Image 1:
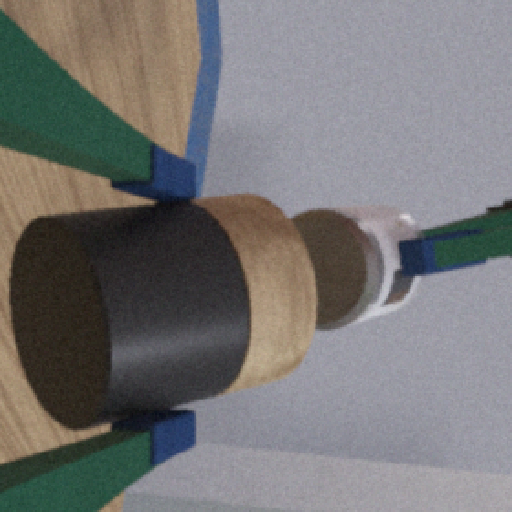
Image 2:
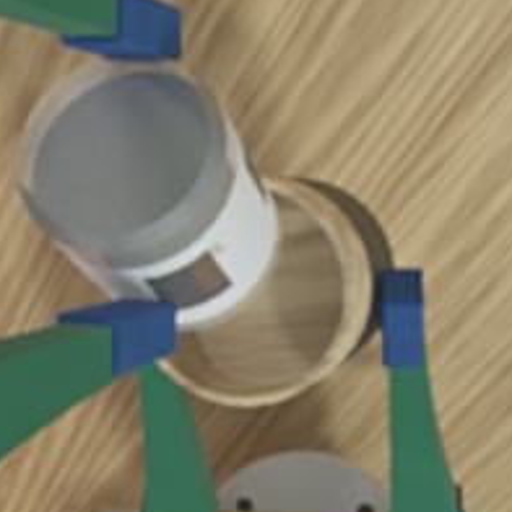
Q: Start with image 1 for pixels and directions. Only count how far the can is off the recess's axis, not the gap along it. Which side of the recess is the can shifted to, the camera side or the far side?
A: The far side, 9.7 mm.
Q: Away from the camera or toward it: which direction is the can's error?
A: Away from the camera.
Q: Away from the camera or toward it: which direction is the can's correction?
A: Toward the camera.
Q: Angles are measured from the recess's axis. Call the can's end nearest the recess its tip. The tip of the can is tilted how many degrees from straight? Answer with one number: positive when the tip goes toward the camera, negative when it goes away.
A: +22.0°
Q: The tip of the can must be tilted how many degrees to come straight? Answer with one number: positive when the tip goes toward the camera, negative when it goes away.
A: -22.0°
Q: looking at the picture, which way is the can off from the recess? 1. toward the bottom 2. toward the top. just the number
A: 2
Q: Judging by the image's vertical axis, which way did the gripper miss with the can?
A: Up
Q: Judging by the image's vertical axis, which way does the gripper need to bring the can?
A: Down
